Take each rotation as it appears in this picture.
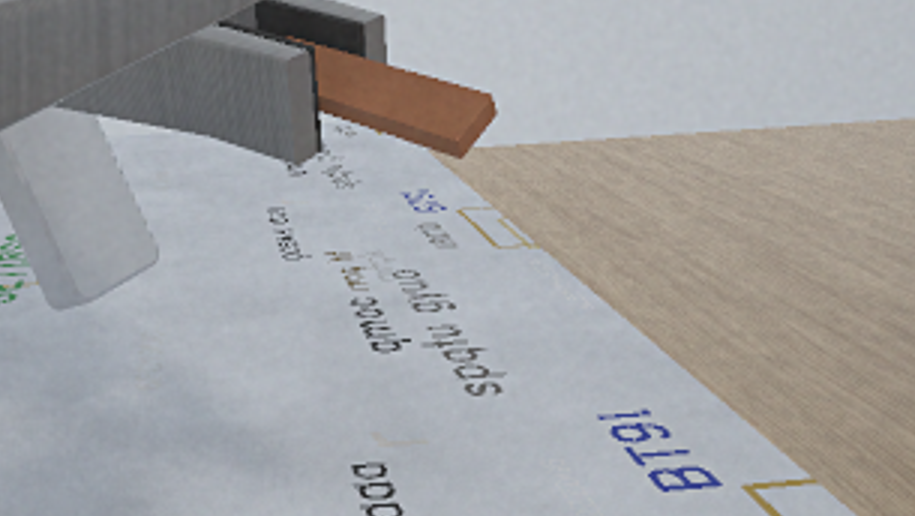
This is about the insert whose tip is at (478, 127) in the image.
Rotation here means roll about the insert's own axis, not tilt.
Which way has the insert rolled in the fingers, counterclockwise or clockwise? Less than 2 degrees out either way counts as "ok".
counterclockwise
